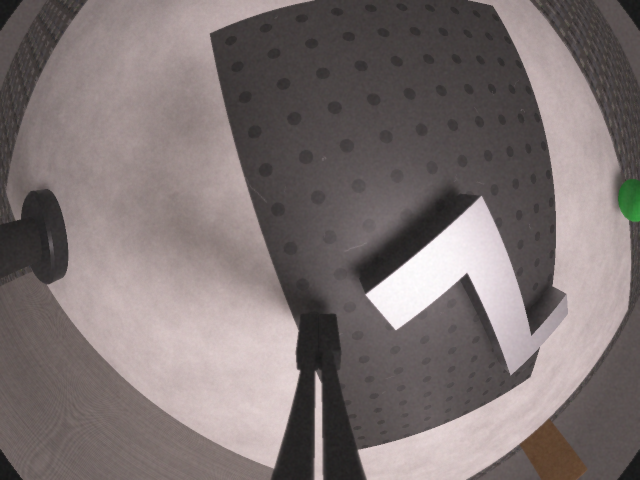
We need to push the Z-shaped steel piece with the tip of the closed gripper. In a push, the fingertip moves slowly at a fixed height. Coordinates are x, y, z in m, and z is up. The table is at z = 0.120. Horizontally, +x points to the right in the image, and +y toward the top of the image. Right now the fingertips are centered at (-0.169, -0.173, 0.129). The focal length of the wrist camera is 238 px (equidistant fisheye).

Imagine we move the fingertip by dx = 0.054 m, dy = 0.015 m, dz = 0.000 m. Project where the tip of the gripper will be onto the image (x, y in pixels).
(417, 294)

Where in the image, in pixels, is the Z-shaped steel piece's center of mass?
(498, 304)

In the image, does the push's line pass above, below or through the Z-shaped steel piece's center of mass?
Above it

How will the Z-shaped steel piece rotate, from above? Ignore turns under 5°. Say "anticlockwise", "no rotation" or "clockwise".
clockwise
